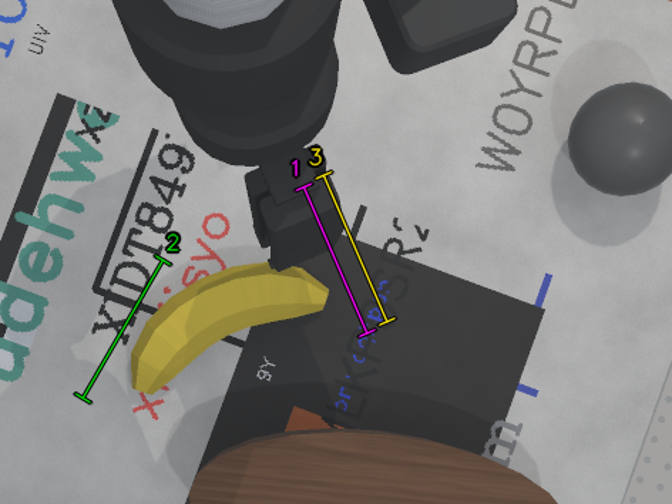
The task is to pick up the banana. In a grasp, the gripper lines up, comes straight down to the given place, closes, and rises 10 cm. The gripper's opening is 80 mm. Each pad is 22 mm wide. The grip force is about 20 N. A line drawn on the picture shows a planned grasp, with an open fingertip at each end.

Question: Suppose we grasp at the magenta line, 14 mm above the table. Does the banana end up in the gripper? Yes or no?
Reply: No
